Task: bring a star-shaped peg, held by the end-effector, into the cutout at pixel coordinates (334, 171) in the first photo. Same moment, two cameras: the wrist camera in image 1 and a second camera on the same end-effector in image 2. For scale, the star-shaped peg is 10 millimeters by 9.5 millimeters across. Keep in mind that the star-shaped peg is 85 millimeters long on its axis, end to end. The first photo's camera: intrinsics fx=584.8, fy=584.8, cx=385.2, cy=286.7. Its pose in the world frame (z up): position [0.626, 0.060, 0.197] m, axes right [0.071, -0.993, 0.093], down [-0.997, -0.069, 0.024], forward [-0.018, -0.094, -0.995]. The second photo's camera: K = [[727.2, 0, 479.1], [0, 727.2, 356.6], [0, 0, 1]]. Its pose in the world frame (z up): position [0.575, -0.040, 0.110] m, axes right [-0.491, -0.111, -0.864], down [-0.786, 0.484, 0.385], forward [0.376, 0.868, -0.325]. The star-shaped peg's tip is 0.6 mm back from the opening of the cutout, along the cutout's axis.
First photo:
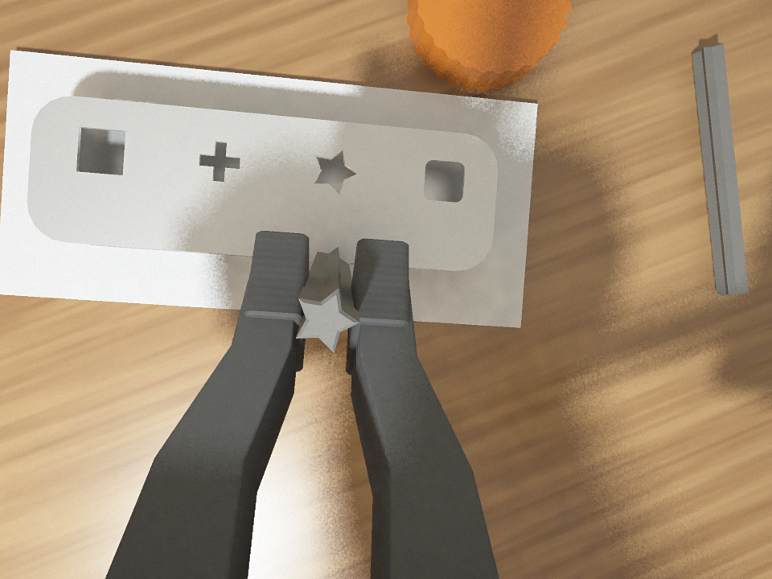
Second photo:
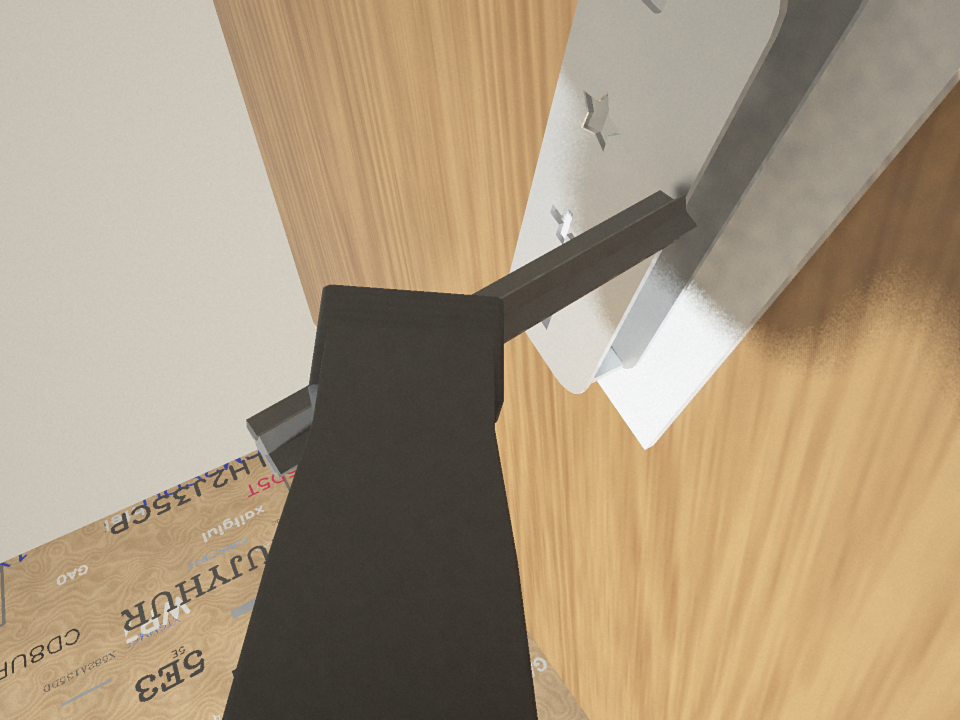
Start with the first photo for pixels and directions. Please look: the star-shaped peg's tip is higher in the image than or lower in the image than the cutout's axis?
Lower
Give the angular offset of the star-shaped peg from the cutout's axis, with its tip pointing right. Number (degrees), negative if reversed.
1
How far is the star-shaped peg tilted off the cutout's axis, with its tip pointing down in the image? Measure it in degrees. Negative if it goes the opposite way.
-7
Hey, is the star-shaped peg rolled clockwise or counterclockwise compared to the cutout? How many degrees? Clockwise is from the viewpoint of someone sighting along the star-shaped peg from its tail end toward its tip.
0°
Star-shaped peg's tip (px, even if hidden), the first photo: x=331, y=263
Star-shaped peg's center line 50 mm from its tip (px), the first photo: x=328, y=287
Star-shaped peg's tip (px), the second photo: x=677, y=212
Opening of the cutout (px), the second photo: x=598, y=120
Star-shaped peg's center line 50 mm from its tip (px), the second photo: x=459, y=338
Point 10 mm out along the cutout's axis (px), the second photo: x=557, y=134
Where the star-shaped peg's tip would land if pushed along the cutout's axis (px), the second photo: x=680, y=211
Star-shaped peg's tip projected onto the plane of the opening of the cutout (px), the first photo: x=331, y=263
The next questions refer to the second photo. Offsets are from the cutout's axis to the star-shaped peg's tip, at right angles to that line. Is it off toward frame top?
No
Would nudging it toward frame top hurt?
No
